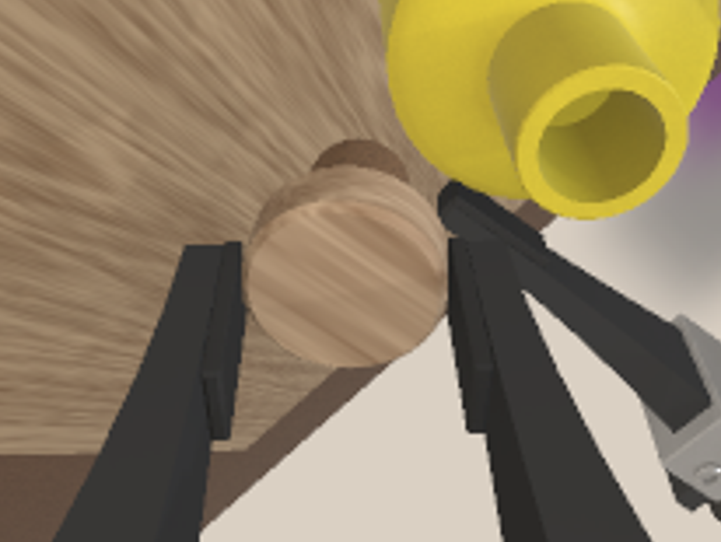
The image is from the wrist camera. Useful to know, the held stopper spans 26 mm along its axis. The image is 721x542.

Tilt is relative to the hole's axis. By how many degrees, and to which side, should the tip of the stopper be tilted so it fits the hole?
5° to the left

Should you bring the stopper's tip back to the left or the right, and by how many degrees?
The left, 5°

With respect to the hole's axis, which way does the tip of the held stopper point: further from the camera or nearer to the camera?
Further
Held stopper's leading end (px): (359, 183)
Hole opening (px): (601, 148)
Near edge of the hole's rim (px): (591, 92)
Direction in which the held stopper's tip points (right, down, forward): [0.05, -0.56, 0.83]
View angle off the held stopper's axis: 30°
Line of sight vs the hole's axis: 33°
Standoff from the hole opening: 1.1 mm
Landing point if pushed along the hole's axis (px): (359, 179)
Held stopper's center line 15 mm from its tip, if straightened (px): (362, 243)
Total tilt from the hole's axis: 6°
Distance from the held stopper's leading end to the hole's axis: 34.3 mm
